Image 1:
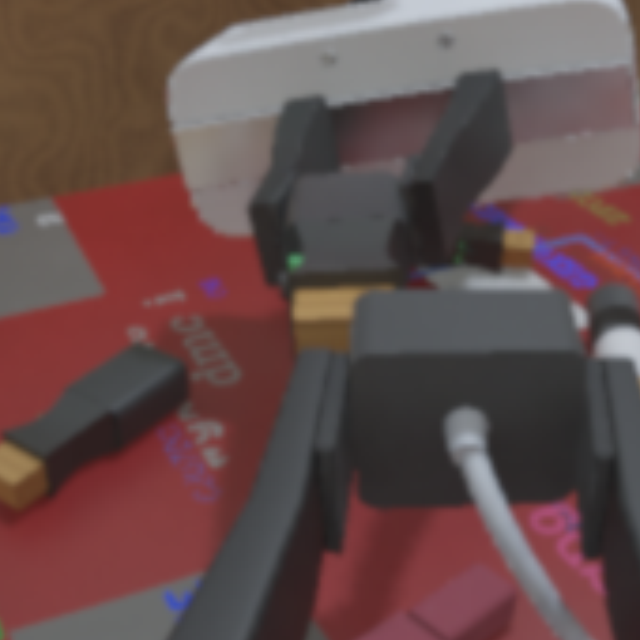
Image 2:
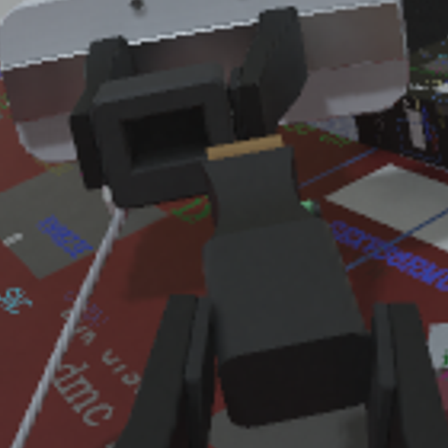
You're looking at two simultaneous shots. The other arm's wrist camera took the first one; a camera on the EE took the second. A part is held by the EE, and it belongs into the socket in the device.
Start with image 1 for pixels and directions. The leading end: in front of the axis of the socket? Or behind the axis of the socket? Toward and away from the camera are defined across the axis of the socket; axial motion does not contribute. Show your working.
Image 1: leading end at (345, 343), socket at (458, 355)
Image 2: leading end at (246, 158), socket at (167, 139)
Let g be the gap along the axis, d the offset away from image 1's camera, and s the offset to the right in image 1
s ≈ -17.1 mm
In image 1 it looks 3.5 mm out along the axis: 0.6 g - 0.8 d - 0.07 s = 3.5
In image 2 it looks 2.0 mm out along the axis: 0.3 g + 0.9 d + 0.31 s = 2.0
Solving: g = 10.1 mm, d = 4.7 mm
Answer: Behind
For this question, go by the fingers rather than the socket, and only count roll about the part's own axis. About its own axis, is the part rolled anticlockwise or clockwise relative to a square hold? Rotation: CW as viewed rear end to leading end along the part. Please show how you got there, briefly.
Across its leading end, its midline runs from (297, 345) to (394, 341)
Square in the fingers, that would run from (298, 352) to (393, 334)
So it's rolled about 9° anticlockwise
Answer: Anticlockwise
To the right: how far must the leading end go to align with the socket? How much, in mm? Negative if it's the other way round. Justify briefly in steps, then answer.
Leading end at (345, 343), socket at (458, 355)
Gap along the axis ≈ 10.0 mm
Pushed straight in, it lands at (344, 382)
Its miss has a component of 115.2 px to the left
Scale that way ≈ 6.74 px/mm
Offset = 115.2 / 6.74 = 17.1 mm
Answer: 17.1
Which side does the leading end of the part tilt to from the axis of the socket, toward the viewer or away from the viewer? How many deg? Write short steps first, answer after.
Leading end at (345, 343)
50 mm back along its center line: (347, 239)
If it were straight, that would be at (354, 194)
The difference has a component of 42.7 px away from the viewer
At about 4.4 px/mm, that's 42.7 / 4.4 = 9.7 mm
Its rear end leans asin(9.7 / 50) = 11° that way, so its leading end points toward the viewer
Answer: Toward, 11°
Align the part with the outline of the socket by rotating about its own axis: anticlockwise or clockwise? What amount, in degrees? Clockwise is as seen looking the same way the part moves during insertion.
Anticlockwise, 1°
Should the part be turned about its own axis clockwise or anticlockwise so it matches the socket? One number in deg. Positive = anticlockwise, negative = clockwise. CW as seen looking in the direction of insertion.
1
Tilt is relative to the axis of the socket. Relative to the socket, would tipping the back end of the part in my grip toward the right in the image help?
Yes
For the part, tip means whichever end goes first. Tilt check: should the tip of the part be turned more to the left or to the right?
left
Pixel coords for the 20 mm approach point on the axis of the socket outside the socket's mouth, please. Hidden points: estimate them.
(451, 282)
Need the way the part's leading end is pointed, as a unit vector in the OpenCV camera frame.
[0.12, 0.38, -0.92]
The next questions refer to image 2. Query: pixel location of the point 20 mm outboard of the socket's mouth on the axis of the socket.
(163, 168)
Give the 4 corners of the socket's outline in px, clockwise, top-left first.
(122, 123), (202, 107), (211, 155), (133, 170)
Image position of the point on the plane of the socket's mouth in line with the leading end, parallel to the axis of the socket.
(244, 144)
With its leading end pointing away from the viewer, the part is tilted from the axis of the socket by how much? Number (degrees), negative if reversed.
-11
